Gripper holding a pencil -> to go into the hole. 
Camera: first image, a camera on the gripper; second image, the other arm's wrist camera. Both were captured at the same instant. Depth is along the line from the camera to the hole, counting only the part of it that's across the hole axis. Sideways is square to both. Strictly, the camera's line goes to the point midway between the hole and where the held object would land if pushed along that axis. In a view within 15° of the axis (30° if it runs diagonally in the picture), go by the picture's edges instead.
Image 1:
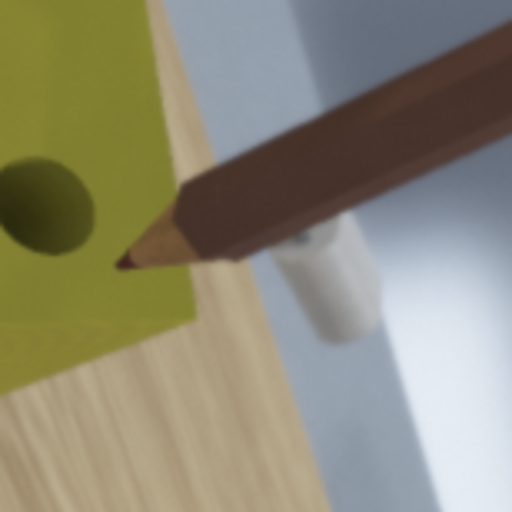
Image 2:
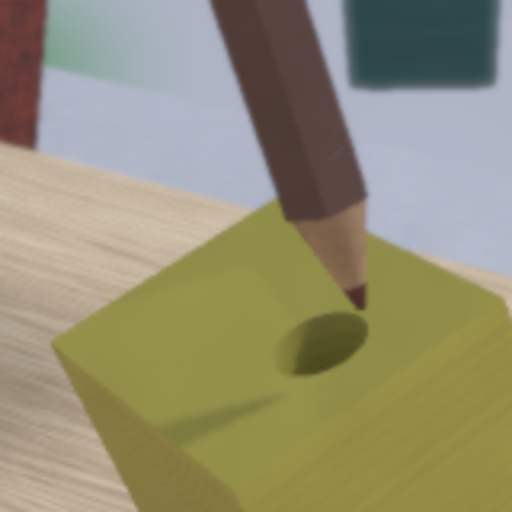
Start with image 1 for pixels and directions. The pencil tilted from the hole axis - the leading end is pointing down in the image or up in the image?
Down

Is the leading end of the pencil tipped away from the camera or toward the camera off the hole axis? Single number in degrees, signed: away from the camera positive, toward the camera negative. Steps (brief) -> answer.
Leading end at (119, 266)
30 mm back along its center line: (383, 139)
If it were straight, that would be at (365, 161)
The difference has a component of 28.1 px away from the camera
At about 7.93 px/mm, that's 28.1 / 7.93 = 3.5 mm
Its back end leans asin(3.5 / 30) = 7° that way, so its leading end points toward the camera
Answer: -7
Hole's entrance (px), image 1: (44, 205)
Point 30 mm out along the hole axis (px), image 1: (281, 95)
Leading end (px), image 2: (361, 308)
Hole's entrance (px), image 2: (319, 343)
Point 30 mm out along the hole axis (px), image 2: (201, 66)
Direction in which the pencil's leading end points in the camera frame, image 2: [0.28, 0.88, 0.39]
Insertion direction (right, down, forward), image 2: [0.31, 0.82, 0.49]
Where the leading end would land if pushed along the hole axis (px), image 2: (381, 356)
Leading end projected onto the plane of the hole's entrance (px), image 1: (79, 283)

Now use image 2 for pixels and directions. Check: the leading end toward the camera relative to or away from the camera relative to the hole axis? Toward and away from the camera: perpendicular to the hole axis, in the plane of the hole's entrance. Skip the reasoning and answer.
Toward

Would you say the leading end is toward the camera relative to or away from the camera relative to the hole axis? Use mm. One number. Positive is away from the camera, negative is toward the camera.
-6.1

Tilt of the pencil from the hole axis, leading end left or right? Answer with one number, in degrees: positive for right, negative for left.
-3

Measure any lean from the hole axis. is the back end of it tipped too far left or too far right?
right
